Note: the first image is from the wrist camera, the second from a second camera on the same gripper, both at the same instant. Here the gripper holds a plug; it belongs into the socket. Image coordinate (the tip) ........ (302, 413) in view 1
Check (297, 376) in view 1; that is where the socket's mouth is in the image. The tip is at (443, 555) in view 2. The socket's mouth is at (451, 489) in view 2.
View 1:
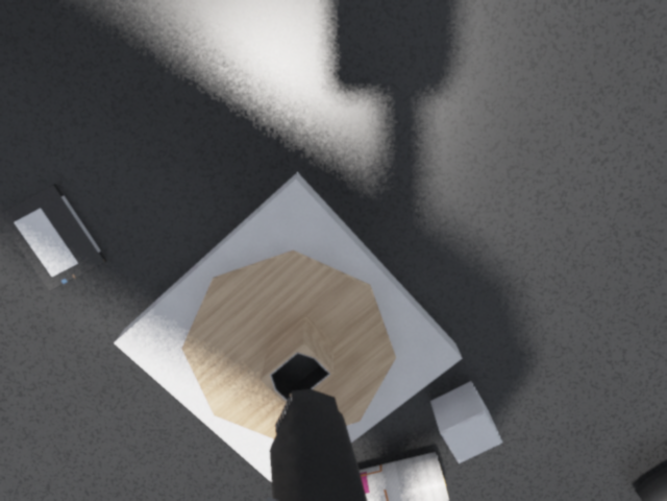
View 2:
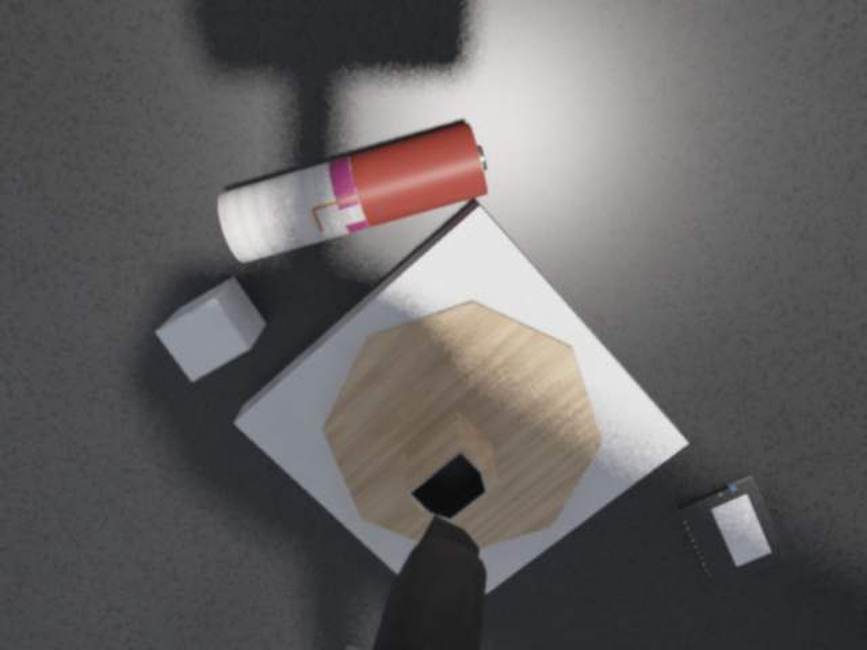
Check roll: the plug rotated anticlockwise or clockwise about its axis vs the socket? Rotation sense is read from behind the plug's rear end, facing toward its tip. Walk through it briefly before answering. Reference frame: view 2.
Across its tip, its midline runs from (418, 542) to (468, 567)
Matched to the socket, that would run from (424, 535) to (461, 574)
So it's rolled about 22° anticlockwise
So: Anticlockwise
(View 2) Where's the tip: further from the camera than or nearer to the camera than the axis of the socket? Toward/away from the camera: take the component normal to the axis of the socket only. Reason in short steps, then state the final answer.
View 2: tip at (443, 555), socket at (451, 489)
View 1: tip at (302, 413), socket at (297, 376)
Let g be the gap along the axis, d the offset away from view 2's camera, and s the offset to the right in view 2
s ≈ -2.8 mm
In view 2 it looks 13.9 mm out along the axis: 0.51 g + 0.86 d + 0.01 s = 13.9
In view 1 it looks 10.0 mm out along the axis: 0.51 g - 0.85 d + 0.13 s = 10.0
Solving: g = 23.8 mm, d = 2.1 mm
So: Further
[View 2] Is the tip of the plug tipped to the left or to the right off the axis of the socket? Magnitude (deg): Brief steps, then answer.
Tip at (443, 555)
20 mm back along its center line: (431, 614)
If it were straight, that would be at (445, 617)
The difference has a component of 14.2 px to the left
At about 5.17 px/mm, that's 14.2 / 5.17 = 2.7 mm
Its rear end leans asin(2.7 / 20) = 8° that way, so its tip points to the right
So: 8 degrees right
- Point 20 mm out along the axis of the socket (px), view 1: (294, 412)
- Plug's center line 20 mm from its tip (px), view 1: (311, 461)
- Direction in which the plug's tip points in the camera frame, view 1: [-0.15, -0.33, 0.93]
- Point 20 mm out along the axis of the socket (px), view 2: (454, 536)
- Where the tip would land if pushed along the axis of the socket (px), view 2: (440, 497)
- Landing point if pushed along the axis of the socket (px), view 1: (305, 370)
